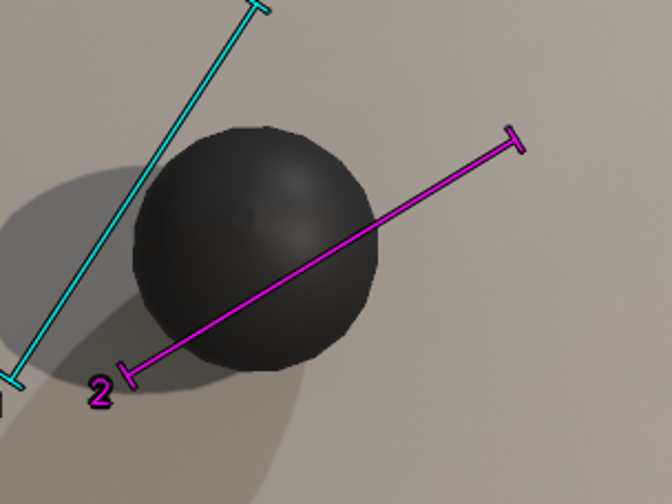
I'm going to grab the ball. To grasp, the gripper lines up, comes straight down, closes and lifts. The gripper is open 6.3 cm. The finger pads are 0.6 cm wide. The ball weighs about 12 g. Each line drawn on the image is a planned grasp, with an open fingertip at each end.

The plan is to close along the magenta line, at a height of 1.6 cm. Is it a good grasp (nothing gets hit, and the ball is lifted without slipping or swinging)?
Yes.
